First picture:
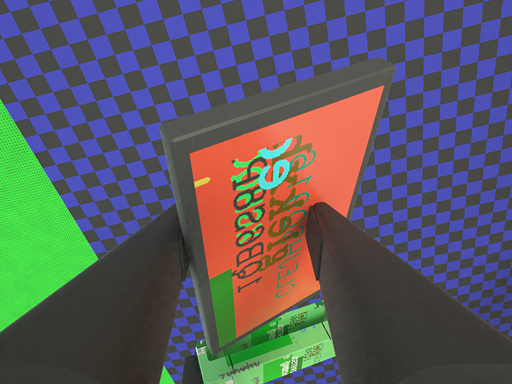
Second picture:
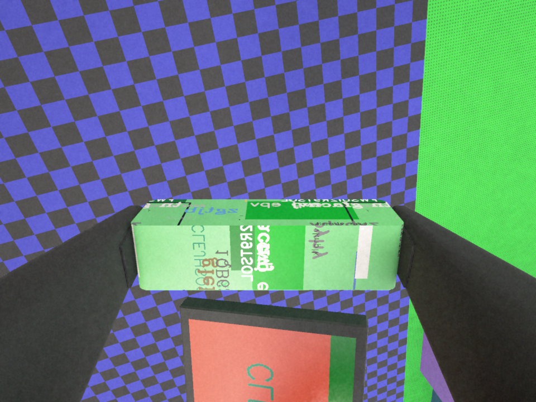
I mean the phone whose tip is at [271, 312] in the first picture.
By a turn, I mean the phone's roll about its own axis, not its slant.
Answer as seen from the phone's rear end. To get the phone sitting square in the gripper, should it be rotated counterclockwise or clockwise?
Clockwise
